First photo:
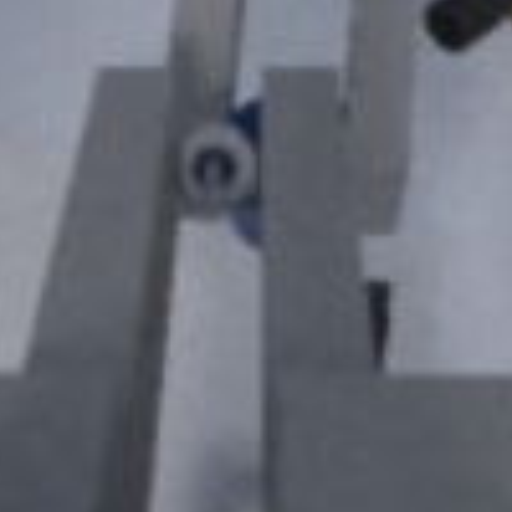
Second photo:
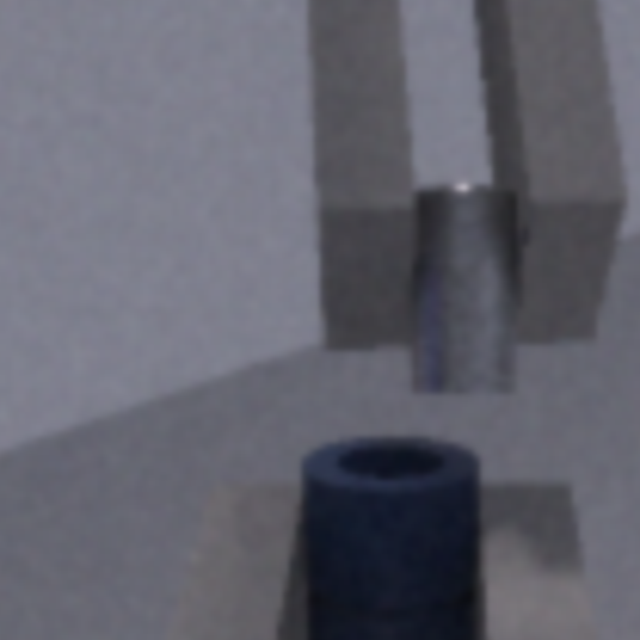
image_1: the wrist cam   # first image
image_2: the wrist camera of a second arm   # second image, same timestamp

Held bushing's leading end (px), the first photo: x=224, y=176
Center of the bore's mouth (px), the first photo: x=281, y=151
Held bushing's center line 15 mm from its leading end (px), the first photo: x=217, y=170
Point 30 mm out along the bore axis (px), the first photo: x=283, y=65
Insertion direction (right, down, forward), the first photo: [0.05, 0.34, 0.94]
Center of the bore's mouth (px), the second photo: x=390, y=461
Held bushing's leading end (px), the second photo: x=463, y=393
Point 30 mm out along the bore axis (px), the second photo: x=387, y=153
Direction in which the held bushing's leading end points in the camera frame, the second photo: [0.00, 0.99, 0.11]
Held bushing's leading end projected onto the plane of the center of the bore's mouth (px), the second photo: x=462, y=443
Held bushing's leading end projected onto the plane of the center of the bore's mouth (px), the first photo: x=225, y=188
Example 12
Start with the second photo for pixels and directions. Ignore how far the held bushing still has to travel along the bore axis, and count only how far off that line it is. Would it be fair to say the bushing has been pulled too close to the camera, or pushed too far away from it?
pushed
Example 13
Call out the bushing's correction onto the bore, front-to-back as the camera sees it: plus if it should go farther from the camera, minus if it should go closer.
-5.9 mm
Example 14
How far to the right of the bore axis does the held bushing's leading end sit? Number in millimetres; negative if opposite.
7.3
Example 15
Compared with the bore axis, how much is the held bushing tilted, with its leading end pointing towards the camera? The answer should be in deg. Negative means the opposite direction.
16
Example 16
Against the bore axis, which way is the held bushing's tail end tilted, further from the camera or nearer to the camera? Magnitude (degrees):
16° further
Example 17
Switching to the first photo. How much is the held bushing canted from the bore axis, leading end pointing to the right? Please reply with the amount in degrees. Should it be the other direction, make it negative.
2
